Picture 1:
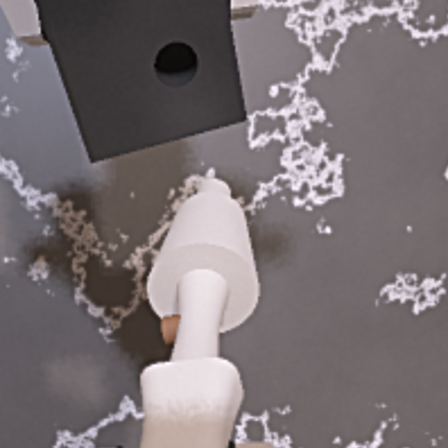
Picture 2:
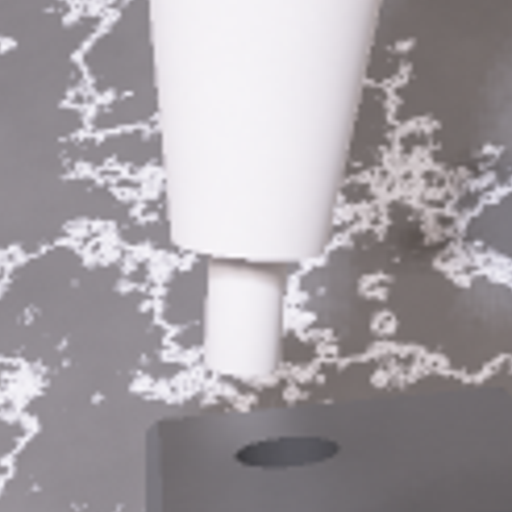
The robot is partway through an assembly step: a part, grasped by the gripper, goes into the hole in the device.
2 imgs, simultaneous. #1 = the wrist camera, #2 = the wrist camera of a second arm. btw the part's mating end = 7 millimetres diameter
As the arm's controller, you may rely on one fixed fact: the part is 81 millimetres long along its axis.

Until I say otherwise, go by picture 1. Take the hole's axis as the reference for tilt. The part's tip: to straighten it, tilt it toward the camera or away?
Toward, by 2°.
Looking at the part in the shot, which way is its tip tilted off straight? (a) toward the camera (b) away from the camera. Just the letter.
b
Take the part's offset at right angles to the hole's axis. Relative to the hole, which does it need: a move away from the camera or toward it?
toward
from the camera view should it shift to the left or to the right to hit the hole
to the left
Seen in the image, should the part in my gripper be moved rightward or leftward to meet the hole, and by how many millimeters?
Leftward, 3 mm
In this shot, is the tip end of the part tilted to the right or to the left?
It's tilted to the right.
